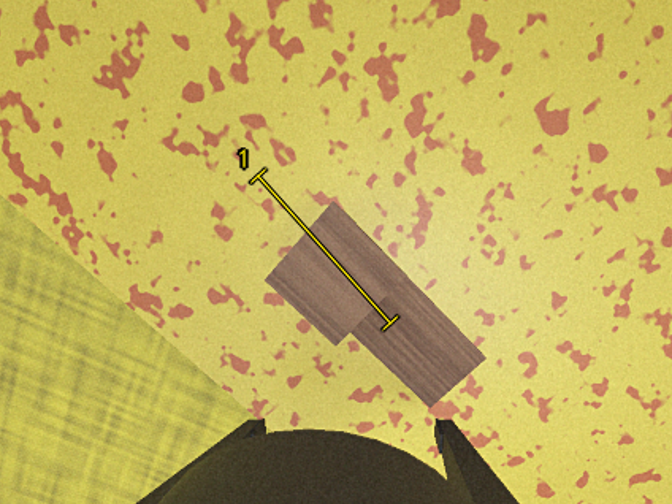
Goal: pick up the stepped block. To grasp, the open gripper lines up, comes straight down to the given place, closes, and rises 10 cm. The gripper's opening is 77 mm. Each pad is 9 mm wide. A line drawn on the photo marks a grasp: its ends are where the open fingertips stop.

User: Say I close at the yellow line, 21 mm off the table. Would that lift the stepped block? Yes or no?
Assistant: Yes
